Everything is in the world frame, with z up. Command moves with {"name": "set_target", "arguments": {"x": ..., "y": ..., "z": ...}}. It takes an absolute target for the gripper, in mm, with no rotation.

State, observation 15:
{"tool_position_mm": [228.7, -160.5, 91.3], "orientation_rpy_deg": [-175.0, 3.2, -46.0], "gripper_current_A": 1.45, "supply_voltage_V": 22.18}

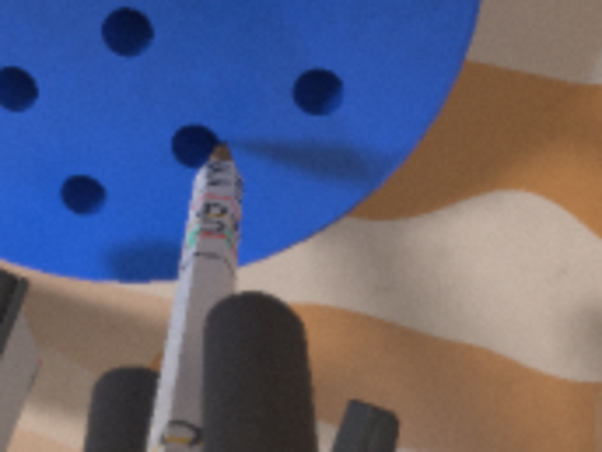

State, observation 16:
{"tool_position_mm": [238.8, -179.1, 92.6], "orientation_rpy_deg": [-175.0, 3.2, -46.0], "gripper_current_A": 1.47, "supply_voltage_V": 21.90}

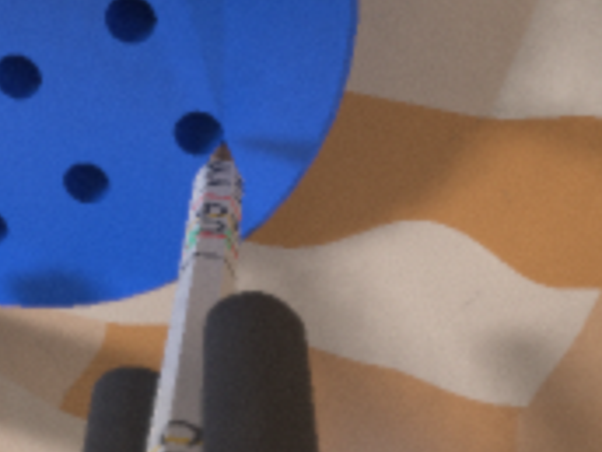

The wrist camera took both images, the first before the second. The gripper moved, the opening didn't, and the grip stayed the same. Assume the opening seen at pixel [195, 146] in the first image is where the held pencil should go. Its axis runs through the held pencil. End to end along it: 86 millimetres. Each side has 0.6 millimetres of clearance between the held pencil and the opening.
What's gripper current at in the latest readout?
1.47 A
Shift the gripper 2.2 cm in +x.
{"name": "set_target", "arguments": {"x": 260.8, "y": -179.1, "z": 92.6}}
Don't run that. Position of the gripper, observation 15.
[228.7, -160.5, 91.3]
